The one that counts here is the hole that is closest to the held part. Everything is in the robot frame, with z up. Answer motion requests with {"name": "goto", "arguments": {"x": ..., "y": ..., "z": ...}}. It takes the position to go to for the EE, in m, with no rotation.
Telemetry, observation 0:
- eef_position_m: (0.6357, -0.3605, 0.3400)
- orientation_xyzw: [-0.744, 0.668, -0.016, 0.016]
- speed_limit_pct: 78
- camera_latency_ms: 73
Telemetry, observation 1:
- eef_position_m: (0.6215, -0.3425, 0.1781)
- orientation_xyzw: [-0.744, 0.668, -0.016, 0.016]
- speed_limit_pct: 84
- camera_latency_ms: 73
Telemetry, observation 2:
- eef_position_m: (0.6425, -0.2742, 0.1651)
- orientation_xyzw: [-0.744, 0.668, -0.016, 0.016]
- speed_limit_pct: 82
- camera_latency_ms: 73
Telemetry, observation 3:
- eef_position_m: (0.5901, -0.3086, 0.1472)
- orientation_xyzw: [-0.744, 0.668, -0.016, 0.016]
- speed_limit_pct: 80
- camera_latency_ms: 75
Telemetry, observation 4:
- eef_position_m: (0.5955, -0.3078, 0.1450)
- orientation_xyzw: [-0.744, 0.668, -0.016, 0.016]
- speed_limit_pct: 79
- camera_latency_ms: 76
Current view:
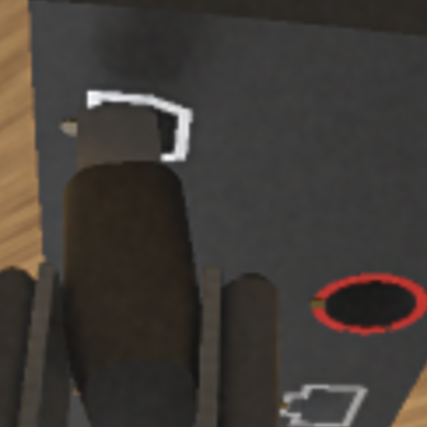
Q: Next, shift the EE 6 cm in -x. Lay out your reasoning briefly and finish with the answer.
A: Now at (0.5955, -0.3078, 0.1450)
Move by (-0.0600, 0.0000, 0.0000)
x: 0.5955 - 0.0600 = 0.5355
y: -0.3078 + 0.0000 = -0.3078
z: 0.1450 + 0.0000 = 0.1450
Answer: {"name": "goto", "arguments": {"x": 0.5355, "y": -0.3078, "z": 0.1450}}

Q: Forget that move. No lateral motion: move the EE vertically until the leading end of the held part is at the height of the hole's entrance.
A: {"name": "goto", "arguments": {"x": 0.5955, "y": -0.3078, "z": 0.1412}}

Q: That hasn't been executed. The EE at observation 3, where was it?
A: (0.5901, -0.3086, 0.1472)
